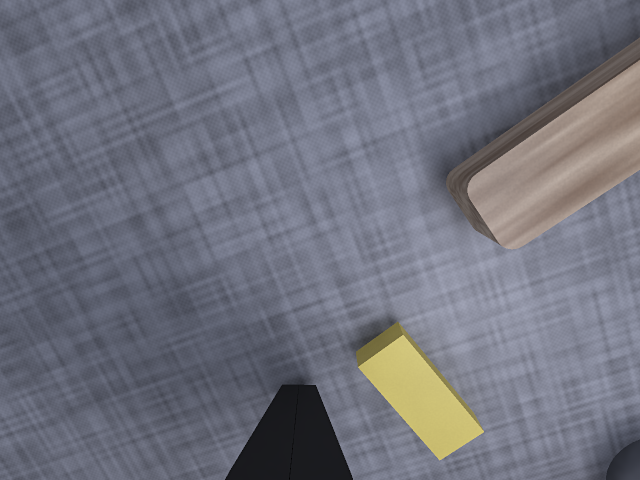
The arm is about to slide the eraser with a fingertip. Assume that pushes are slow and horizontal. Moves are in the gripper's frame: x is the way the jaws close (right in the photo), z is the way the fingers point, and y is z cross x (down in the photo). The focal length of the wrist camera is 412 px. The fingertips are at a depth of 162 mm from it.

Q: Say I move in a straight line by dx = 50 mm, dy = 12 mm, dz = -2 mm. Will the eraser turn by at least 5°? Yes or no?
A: Yes

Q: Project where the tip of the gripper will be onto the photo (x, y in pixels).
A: (425, 421)

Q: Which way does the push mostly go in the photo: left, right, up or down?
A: right

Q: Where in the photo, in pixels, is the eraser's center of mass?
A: (418, 391)
